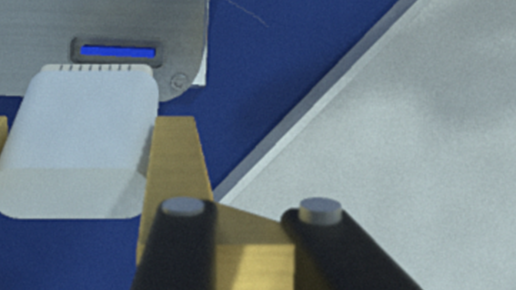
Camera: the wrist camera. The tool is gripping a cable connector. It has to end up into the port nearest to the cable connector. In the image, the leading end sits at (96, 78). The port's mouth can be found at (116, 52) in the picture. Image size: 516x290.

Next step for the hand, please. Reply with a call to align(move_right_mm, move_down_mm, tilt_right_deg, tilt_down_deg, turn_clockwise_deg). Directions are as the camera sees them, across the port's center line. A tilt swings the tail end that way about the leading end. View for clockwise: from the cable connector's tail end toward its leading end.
align(-0.8, -1.0, -3, -16, 2)
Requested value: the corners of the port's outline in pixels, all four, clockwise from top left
(70, 36), (164, 40), (163, 69), (69, 64)
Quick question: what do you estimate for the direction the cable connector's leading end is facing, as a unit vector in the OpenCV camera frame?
[0.00, -0.42, 0.91]
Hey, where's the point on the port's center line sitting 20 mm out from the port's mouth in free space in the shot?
(104, 63)
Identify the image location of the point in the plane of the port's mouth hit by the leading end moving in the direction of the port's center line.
(120, 56)
